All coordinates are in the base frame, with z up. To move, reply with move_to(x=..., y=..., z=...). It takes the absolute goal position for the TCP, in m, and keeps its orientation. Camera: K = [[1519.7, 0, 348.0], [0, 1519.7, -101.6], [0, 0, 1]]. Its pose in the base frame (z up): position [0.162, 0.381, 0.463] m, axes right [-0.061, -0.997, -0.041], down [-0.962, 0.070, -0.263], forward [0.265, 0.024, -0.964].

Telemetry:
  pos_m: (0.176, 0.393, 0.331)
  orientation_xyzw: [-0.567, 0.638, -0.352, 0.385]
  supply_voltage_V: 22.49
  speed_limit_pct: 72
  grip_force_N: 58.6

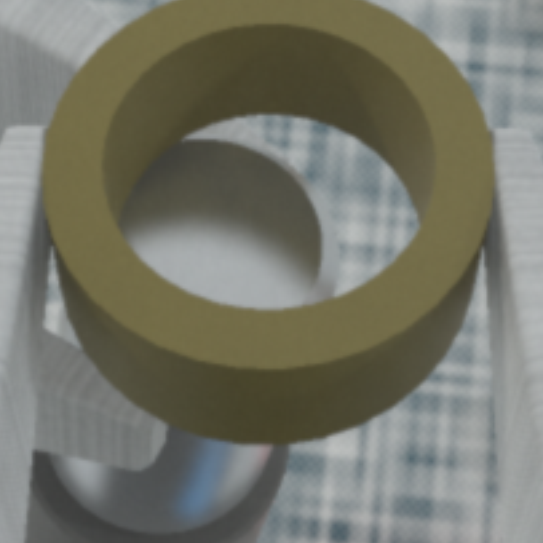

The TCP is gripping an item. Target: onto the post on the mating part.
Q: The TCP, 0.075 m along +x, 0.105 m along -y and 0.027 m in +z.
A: move_to(x=0.251, y=0.288, z=0.358)
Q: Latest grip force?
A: 58.6 N
